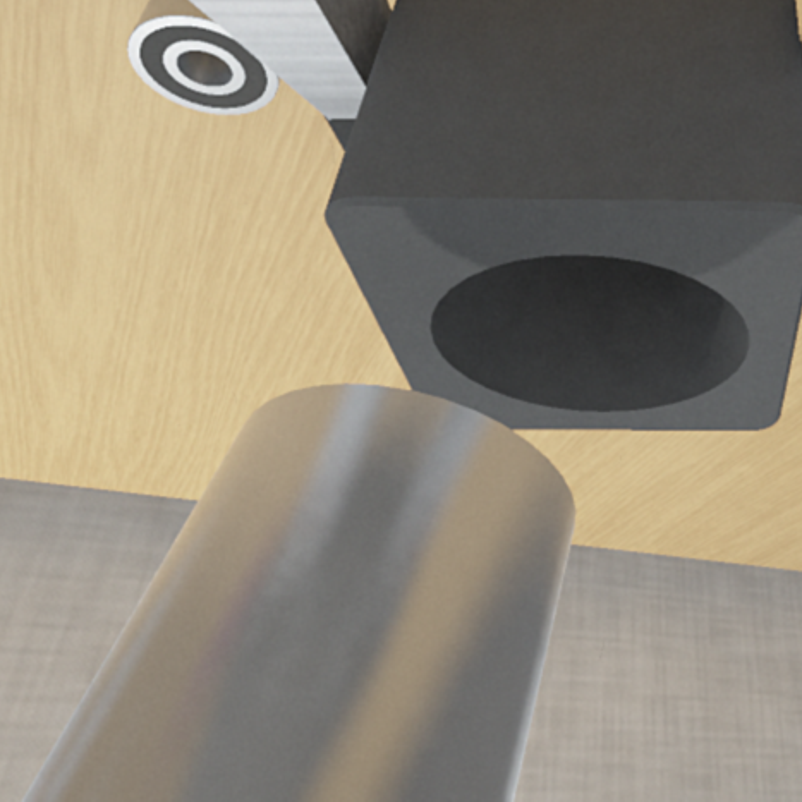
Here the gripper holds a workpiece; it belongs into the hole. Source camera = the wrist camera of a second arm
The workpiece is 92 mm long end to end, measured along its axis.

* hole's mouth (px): (592, 344)

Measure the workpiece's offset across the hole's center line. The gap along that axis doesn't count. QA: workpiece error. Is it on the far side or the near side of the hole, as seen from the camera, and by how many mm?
Near side, 7 mm
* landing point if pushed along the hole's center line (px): (449, 296)
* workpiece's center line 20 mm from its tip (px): (311, 741)

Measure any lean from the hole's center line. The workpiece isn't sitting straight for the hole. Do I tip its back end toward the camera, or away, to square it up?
Away
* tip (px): (408, 491)
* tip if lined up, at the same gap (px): (576, 528)
